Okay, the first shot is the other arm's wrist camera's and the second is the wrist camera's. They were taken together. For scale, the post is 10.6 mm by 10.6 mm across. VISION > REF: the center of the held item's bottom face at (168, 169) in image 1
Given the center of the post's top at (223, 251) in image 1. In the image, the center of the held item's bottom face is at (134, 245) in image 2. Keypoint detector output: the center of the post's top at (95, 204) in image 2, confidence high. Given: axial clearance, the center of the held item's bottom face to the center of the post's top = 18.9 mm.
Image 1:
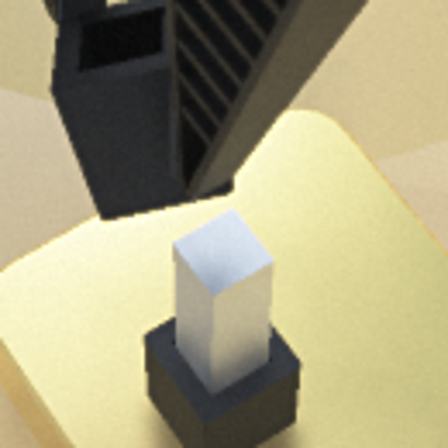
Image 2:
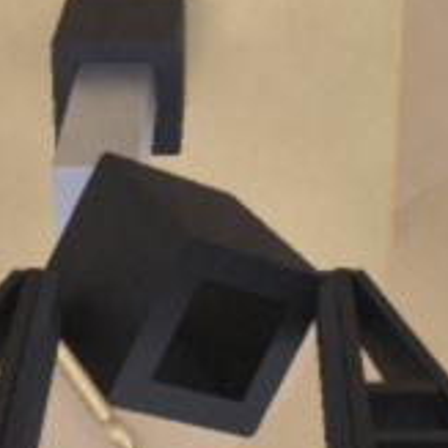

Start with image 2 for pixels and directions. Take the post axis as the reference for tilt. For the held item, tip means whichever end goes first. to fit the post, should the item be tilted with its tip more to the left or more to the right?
right

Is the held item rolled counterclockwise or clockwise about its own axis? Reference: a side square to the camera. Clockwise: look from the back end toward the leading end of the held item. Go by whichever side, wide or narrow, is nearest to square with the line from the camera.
Counterclockwise

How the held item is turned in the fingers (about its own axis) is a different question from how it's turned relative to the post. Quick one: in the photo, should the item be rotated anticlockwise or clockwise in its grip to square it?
It should be rotated anticlockwise in its grip.

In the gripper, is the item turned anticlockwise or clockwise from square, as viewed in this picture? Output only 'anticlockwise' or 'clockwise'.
clockwise

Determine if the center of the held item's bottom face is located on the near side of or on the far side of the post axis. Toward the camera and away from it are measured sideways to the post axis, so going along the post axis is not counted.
Near side

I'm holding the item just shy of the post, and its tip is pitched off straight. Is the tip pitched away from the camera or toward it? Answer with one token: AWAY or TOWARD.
AWAY

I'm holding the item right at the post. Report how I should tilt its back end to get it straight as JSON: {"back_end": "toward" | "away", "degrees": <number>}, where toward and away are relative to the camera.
{"back_end": "away", "degrees": 6}

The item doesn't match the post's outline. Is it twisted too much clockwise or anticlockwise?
clockwise

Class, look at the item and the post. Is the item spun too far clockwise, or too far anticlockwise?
clockwise

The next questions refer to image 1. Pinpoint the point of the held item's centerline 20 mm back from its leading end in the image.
(126, 50)

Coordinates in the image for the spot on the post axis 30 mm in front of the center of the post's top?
(224, 142)

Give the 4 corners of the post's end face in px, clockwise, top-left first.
(172, 242), (233, 207), (274, 260), (212, 296)

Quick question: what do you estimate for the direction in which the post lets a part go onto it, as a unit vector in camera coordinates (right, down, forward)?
[-0.01, 0.51, 0.86]

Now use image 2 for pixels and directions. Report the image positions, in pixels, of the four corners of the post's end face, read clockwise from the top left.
(51, 166), (136, 166), (139, 241), (55, 241)

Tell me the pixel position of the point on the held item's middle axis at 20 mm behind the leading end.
(213, 332)

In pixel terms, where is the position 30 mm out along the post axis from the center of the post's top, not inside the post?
(68, 339)

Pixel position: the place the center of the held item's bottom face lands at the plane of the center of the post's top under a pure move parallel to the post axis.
(145, 169)

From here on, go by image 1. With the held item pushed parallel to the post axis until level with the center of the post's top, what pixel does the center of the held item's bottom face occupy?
(170, 236)
